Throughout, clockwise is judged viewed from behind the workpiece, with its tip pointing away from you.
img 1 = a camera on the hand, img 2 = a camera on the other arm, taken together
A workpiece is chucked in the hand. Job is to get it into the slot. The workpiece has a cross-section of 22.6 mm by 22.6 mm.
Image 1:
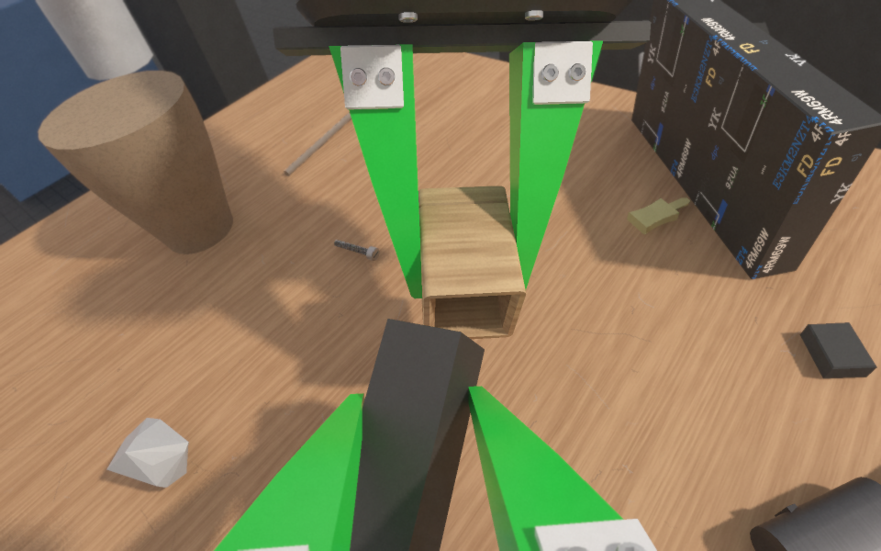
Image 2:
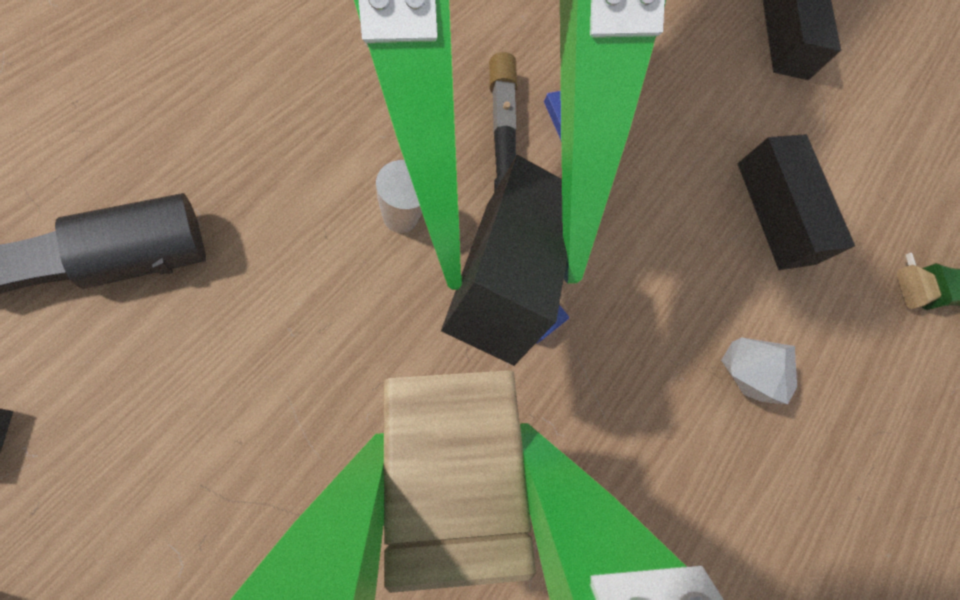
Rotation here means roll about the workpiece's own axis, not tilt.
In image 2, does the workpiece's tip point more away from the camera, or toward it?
Toward
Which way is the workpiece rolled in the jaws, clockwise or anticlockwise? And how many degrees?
Anticlockwise, 24.2°
